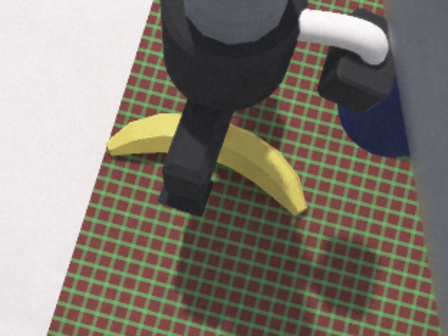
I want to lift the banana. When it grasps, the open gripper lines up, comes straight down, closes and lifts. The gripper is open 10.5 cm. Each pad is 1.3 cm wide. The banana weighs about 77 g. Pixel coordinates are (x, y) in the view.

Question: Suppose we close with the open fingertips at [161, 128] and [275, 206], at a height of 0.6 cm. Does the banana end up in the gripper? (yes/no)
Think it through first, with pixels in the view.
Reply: Way in: a finger hits the banana at [161, 116].
Answer: no
